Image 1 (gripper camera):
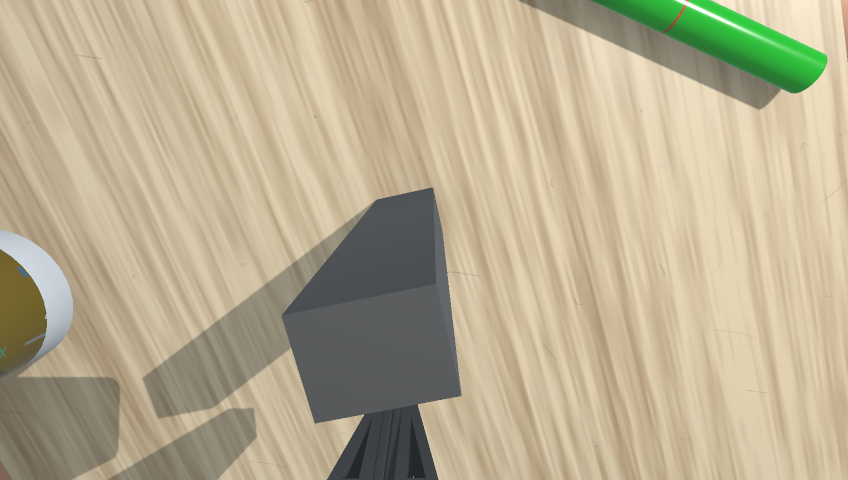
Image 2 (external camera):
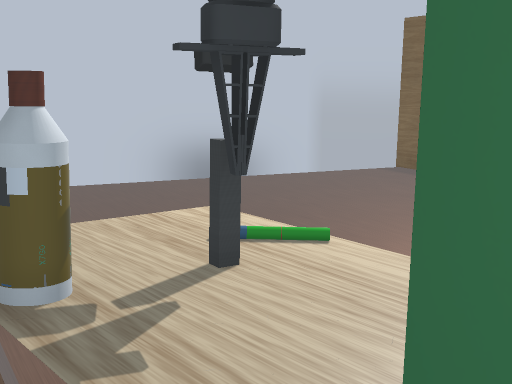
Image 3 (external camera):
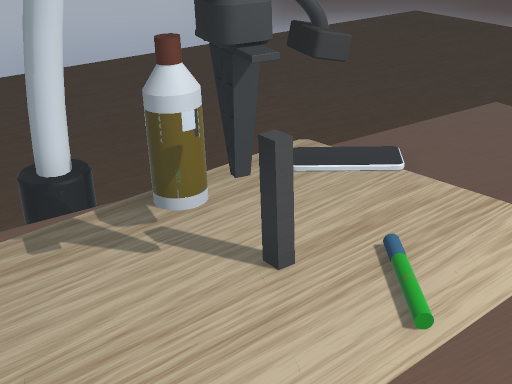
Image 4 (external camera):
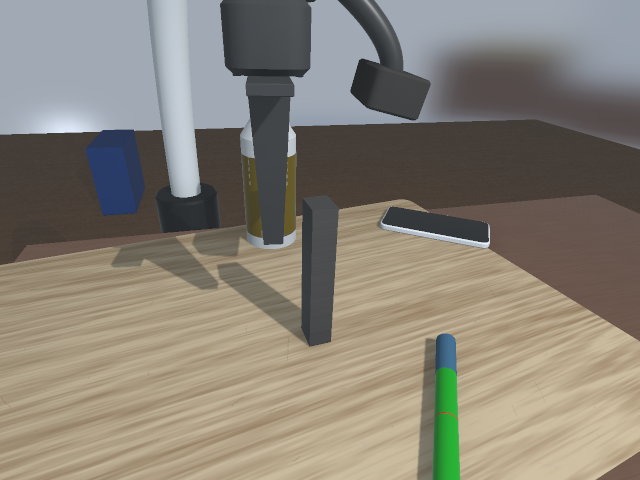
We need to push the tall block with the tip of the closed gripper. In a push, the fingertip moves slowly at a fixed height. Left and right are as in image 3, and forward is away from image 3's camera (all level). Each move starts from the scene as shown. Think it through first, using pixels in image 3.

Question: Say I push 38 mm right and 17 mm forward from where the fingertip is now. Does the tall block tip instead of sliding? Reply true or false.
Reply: Center of mass: (277, 201)
Path: (240, 174) to (282, 166)
The push is 99 mm up, and the edge of the base is 12 mm past the center of mass.
Tipping takes table friction over about 0.1, and most tables have more.
Answer: true

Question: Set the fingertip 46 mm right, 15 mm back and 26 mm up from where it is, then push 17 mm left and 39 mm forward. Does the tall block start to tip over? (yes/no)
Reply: Center of mass: (277, 201)
Path: (292, 151) to (271, 137)
The push is 124 mm up, and the edge of the base is 13 mm past the center of mass.
Tipping takes table friction over about 0.1, and most tables have more.
Answer: yes
